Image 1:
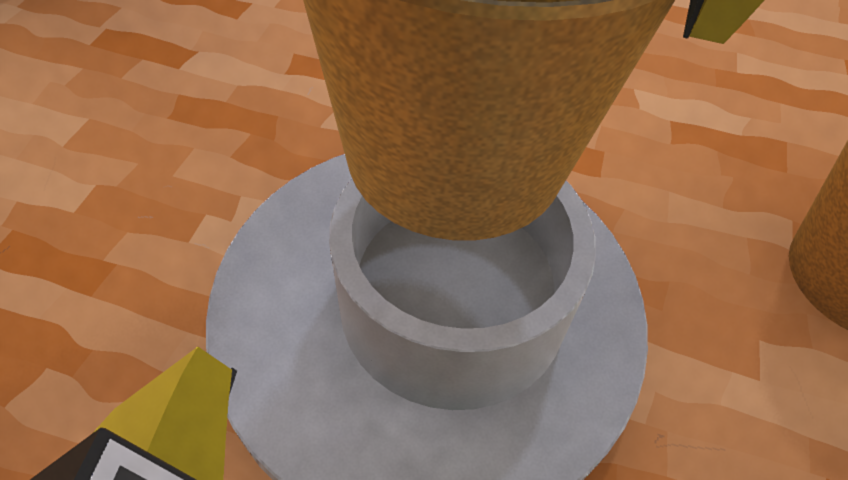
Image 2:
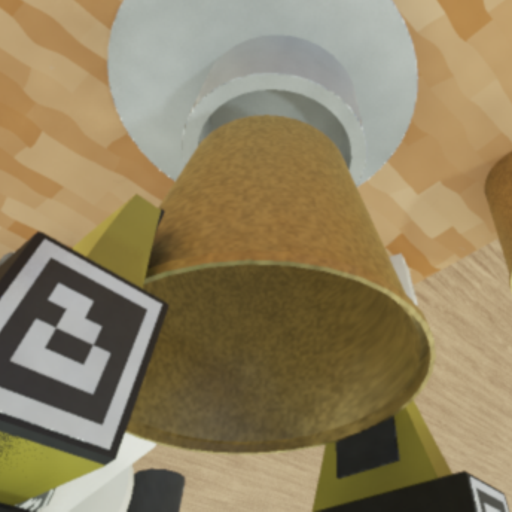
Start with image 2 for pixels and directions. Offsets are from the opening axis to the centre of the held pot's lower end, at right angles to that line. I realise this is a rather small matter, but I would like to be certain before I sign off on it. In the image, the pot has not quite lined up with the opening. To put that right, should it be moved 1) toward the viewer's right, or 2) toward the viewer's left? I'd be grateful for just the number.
1

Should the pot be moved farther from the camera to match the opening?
Yes

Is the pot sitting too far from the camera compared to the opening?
No

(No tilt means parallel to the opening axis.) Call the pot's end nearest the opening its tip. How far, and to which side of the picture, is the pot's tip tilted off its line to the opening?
2° to the left
